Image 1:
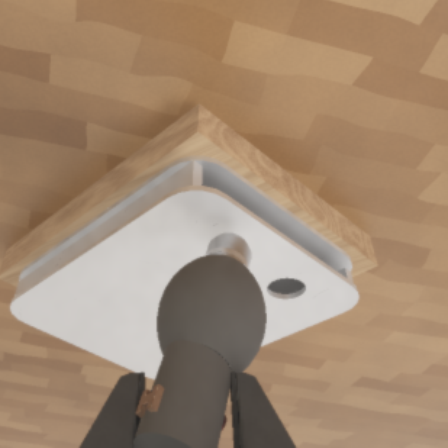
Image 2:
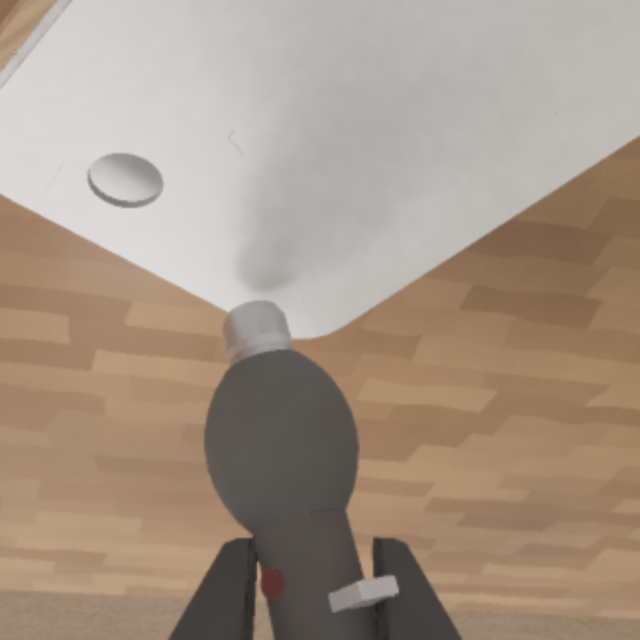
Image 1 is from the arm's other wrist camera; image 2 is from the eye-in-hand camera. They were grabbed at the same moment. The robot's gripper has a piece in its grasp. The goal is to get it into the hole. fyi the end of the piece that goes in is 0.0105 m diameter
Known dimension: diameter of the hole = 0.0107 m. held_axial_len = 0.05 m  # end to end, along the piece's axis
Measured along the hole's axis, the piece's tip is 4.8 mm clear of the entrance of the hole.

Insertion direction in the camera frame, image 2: [-0.04, -0.68, 0.74]

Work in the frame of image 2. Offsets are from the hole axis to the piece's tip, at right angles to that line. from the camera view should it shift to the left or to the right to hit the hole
to the left

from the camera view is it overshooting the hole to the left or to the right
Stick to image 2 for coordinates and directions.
to the right

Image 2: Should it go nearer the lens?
Yes

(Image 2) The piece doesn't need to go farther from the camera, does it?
No, it doesn't.
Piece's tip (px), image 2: (251, 313)
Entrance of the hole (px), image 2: (125, 181)
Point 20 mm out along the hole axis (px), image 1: (294, 361)

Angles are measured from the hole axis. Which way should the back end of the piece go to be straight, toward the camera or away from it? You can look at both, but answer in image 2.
Toward the camera, by 9°.
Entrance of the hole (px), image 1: (286, 288)
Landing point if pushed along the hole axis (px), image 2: (252, 290)
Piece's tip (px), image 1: (231, 246)
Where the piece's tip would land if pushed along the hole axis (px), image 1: (230, 230)
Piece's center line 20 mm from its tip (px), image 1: (212, 312)
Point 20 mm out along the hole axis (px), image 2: (101, 291)
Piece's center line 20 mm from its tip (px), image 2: (279, 433)
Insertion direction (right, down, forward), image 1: [0.04, -0.65, 0.76]

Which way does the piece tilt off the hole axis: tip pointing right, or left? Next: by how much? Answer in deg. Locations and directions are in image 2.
Left, 14°

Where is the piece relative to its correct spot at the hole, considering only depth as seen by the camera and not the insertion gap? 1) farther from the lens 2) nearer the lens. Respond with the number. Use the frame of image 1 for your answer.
2

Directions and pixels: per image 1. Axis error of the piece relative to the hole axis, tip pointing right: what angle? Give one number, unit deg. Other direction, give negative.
11

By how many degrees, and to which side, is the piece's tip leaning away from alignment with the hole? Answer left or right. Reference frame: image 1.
11 degrees, right
